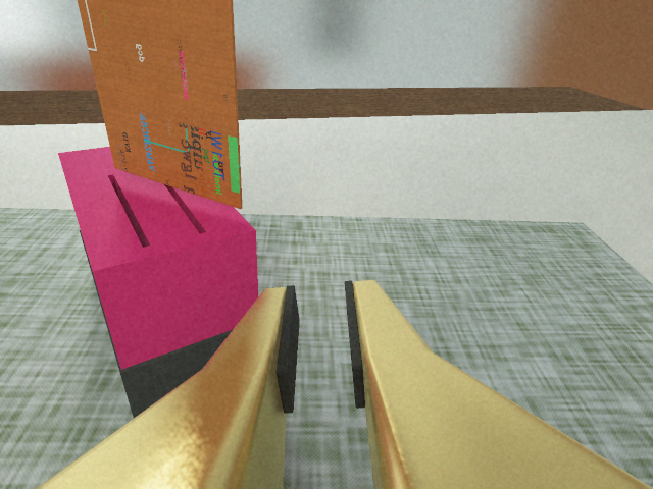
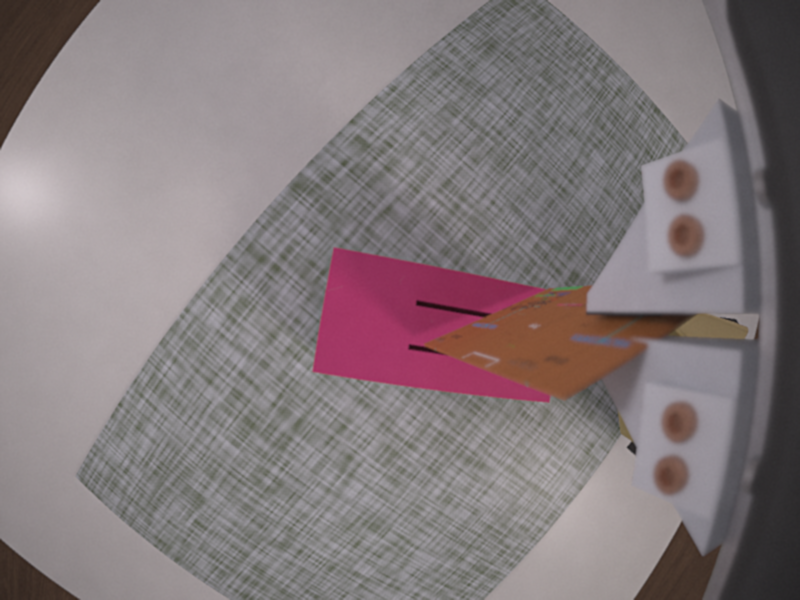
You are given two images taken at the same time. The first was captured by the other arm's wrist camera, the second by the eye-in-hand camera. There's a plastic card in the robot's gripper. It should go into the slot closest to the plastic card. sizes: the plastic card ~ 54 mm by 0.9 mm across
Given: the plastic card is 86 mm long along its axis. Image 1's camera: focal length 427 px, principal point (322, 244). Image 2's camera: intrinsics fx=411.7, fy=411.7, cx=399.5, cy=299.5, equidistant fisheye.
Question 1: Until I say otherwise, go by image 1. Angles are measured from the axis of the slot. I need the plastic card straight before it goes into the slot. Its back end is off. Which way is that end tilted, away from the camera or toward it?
Toward the camera.

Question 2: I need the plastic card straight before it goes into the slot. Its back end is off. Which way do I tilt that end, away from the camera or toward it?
Away from the camera.

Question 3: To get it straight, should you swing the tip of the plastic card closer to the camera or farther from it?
closer

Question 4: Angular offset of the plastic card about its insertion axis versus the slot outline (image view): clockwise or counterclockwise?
counterclockwise

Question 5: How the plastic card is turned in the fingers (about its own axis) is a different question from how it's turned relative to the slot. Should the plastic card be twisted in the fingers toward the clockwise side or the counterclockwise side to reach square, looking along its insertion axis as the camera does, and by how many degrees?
the clockwise side, 23 degrees

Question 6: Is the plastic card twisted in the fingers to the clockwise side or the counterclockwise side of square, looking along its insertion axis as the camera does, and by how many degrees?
the counterclockwise side, 23 degrees

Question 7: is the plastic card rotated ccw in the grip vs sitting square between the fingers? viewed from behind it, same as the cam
yes
